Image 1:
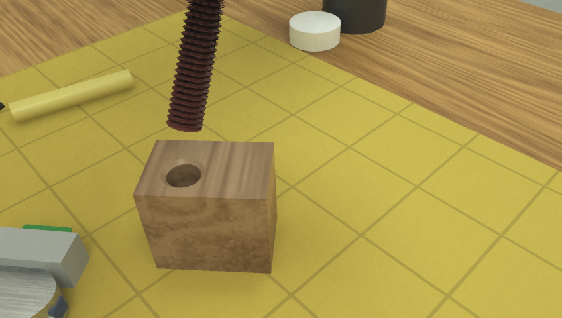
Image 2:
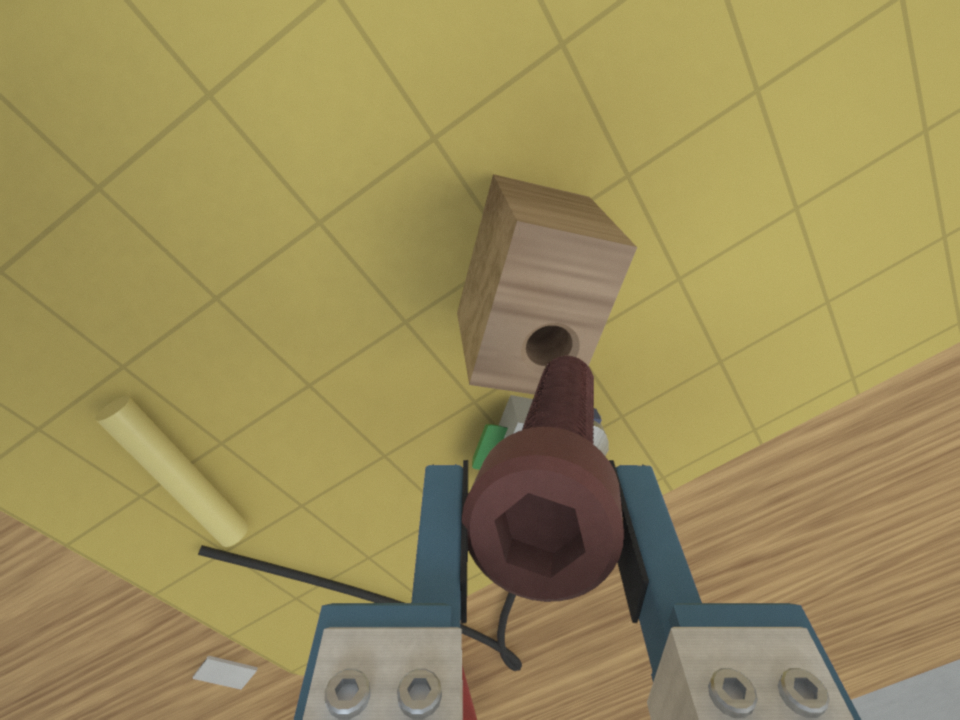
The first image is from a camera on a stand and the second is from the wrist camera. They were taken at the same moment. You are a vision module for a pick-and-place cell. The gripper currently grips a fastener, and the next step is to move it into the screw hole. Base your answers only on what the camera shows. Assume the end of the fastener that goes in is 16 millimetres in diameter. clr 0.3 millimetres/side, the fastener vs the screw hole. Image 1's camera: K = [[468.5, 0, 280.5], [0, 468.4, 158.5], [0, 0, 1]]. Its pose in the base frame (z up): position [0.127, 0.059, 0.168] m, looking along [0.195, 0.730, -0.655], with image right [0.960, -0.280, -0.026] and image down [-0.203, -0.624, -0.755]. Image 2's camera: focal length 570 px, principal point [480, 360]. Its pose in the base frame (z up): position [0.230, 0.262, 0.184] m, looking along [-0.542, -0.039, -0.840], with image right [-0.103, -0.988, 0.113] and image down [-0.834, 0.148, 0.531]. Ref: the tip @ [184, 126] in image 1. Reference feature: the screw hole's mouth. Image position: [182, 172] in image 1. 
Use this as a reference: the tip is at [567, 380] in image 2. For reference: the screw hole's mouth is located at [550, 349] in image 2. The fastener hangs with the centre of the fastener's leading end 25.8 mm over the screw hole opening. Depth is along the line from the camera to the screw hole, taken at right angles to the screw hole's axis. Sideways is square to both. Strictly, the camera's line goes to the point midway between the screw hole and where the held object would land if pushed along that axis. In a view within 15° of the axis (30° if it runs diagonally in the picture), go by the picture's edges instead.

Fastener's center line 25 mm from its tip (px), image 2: [562, 405]
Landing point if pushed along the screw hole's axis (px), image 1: [193, 170]
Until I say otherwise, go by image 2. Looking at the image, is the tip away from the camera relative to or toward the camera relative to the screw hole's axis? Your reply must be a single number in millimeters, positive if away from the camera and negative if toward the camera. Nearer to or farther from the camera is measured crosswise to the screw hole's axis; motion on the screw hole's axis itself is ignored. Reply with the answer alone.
-5
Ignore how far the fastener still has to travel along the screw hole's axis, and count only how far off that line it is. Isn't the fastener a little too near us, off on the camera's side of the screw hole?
Yes
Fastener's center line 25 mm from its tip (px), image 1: [194, 70]
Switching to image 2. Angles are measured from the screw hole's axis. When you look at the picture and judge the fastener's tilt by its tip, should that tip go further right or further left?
The tip should go further left.
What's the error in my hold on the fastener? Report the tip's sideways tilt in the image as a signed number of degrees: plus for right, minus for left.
8°
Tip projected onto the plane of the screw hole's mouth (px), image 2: [548, 337]
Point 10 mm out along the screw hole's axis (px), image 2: [557, 364]
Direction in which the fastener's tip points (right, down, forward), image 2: [0.19, -0.23, 0.95]
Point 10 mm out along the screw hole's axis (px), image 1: [179, 156]
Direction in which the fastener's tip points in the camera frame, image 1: [-0.24, 0.91, 0.33]
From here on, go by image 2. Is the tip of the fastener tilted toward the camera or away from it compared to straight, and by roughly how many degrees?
Away from the camera, 24°
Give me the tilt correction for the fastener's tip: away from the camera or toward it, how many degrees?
Toward the camera, 24°
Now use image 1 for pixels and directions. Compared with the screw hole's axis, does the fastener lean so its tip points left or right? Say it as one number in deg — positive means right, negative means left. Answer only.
-20
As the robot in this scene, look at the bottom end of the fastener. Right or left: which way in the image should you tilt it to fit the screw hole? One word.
right
